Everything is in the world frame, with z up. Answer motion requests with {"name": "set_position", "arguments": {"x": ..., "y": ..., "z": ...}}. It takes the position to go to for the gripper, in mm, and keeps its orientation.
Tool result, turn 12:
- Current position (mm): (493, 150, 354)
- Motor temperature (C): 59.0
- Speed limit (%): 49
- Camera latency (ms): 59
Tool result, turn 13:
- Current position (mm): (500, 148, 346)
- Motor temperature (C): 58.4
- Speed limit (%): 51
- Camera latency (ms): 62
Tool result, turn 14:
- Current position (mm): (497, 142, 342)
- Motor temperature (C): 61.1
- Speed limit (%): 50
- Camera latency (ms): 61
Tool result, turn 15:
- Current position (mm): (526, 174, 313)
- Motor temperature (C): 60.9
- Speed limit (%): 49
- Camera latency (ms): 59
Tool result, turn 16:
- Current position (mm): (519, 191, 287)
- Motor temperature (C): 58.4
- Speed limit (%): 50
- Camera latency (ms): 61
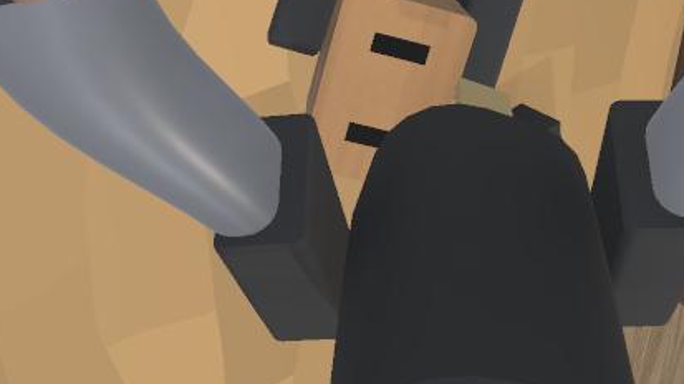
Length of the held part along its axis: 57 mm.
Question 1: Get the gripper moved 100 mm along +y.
{"name": "set_position", "arguments": {"x": 519, "y": 291, "z": 287}}

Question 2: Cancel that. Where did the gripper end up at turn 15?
(526, 174, 313)

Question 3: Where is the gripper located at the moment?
(519, 191, 287)
